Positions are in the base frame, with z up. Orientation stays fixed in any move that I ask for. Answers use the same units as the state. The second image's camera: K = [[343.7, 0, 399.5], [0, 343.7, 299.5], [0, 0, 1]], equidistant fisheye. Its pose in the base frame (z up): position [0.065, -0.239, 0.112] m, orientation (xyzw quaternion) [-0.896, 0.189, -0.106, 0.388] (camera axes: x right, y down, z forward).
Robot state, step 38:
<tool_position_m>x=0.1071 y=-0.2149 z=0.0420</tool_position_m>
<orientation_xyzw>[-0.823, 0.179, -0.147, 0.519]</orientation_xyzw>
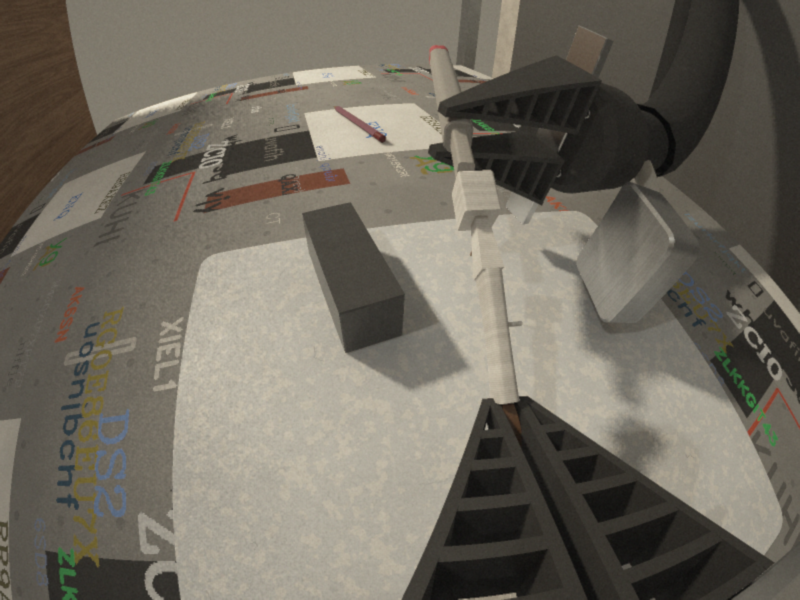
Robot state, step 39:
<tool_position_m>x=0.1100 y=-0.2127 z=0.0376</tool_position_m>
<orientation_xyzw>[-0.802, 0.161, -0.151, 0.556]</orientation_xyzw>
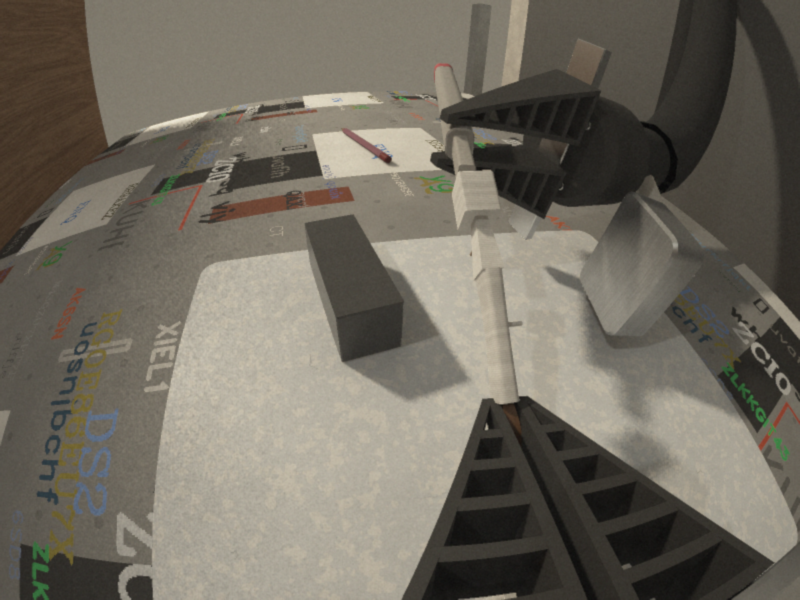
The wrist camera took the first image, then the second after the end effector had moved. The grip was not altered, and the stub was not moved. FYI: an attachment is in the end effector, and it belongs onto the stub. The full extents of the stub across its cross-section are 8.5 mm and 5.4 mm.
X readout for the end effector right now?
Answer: 0.1100 m
